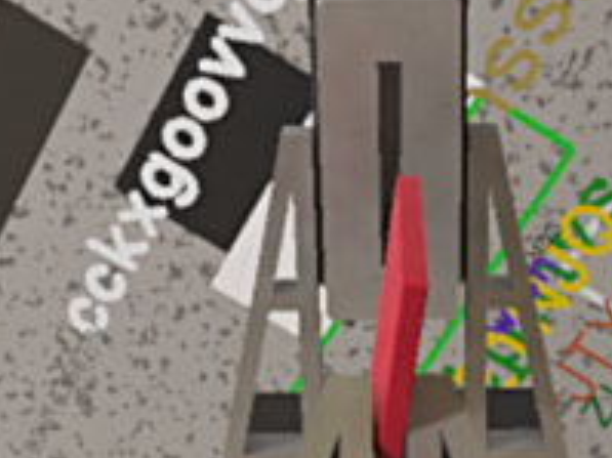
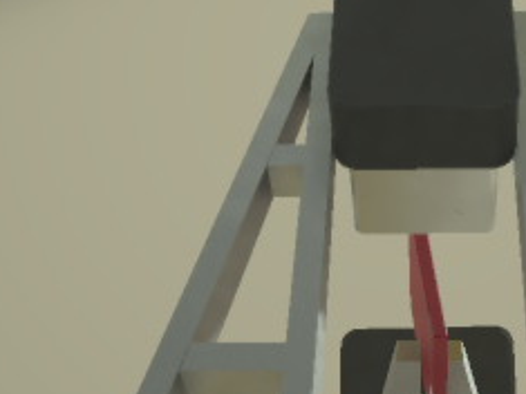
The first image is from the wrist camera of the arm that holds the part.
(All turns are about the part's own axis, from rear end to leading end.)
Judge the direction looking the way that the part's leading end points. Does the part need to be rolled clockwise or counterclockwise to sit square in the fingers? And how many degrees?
counterclockwise, 9°
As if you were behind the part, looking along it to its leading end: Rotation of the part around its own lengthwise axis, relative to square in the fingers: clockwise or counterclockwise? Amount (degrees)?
clockwise, 9°
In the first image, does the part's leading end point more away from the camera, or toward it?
away
